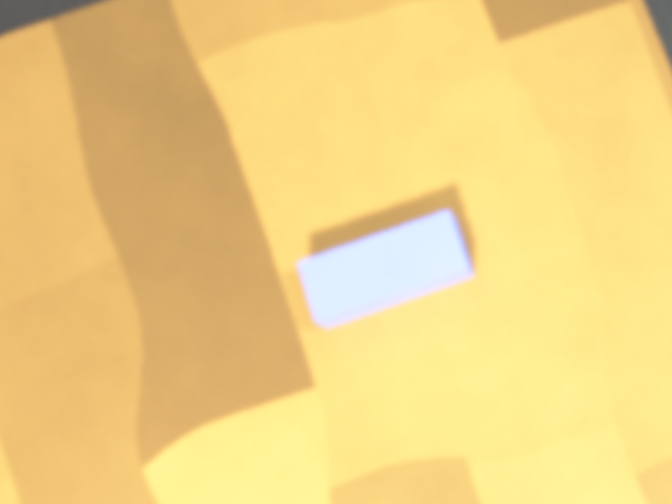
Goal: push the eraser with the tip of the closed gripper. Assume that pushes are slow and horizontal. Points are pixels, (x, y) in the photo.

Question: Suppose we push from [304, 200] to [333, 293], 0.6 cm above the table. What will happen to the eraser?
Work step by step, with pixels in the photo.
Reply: In the photo, it goes mostly down.
The center of mass is at [387, 269].
The push's line passes left of the center of mass.
Pushing down, left of the center of mass, turns it counterclockwise.
Answer: It slides, and turns counterclockwise by about 45° (seen from above).
